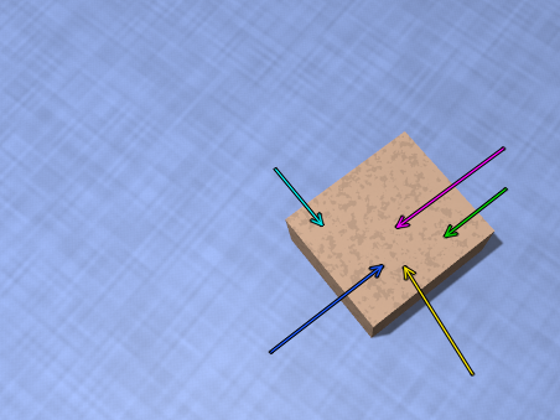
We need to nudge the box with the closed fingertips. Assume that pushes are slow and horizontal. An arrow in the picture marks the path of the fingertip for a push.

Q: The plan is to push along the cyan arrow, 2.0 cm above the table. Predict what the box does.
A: It slides, and turns counterclockwise by about 15° (seen from above).
